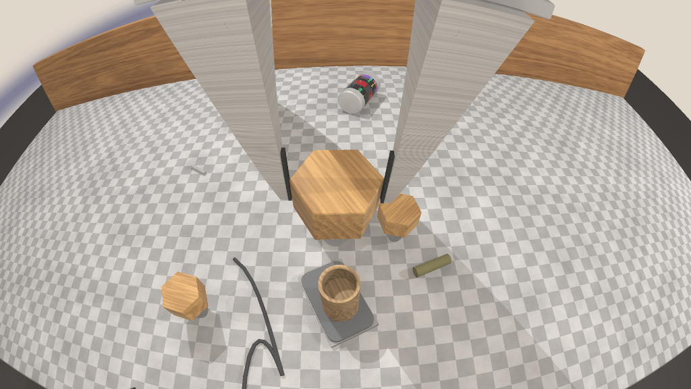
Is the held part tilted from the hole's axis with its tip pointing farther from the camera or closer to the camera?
Farther
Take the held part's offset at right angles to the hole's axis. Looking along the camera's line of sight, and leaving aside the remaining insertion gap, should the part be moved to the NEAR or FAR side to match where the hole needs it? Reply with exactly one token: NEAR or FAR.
FAR
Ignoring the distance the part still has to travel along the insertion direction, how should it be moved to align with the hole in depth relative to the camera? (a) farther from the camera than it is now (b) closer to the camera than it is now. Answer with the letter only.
a
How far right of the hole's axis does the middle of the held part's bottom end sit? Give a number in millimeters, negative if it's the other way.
-0.3
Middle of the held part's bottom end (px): (335, 235)
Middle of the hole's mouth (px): (339, 283)
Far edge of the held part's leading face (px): (334, 224)
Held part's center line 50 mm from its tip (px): (336, 189)
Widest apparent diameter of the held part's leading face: 25 px
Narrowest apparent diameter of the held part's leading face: 22 px
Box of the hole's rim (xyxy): [321, 267, 356, 299]
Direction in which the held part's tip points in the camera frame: [-0.04, 0.60, 0.80]
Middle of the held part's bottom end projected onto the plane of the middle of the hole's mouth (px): (339, 286)
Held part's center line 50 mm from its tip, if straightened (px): (332, 184)
